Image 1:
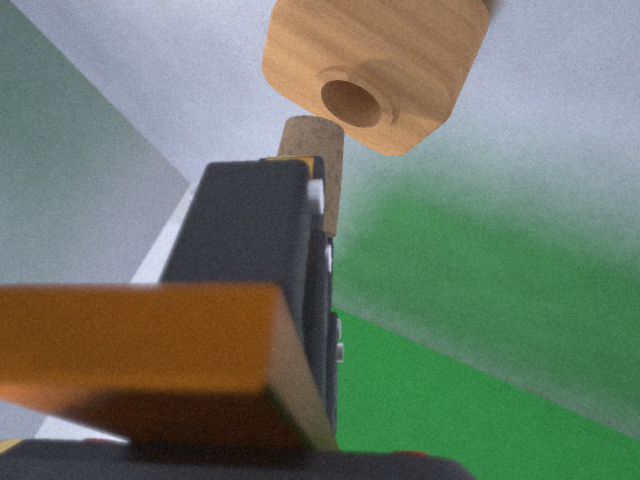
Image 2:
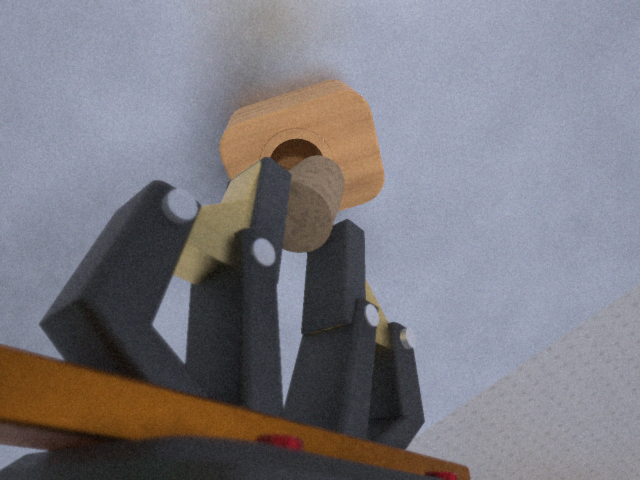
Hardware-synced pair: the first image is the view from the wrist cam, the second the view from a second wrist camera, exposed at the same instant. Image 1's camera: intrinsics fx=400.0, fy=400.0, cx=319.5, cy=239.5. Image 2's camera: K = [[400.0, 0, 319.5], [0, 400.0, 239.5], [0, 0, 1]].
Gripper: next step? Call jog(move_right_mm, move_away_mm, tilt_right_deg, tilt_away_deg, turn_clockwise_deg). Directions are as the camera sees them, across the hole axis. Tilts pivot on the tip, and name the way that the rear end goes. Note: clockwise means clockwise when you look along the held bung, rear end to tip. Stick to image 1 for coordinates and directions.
jog(4.9, 2.1, -18, -6, 0)
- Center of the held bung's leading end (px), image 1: [314, 128]
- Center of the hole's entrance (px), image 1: [350, 105]
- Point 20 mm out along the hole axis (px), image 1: [315, 172]
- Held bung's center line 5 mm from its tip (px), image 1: [311, 149]
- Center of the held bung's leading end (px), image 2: [319, 180]
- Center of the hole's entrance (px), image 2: [296, 166]
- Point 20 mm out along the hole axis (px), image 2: [301, 191]
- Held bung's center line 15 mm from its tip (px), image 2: [304, 202]
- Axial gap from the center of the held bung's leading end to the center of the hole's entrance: 11 mm
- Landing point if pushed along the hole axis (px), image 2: [315, 167]
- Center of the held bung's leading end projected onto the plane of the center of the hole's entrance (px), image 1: [335, 90]
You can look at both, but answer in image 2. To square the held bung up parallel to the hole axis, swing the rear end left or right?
Right
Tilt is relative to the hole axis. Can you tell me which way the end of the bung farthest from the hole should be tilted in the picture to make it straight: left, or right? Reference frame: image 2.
Right
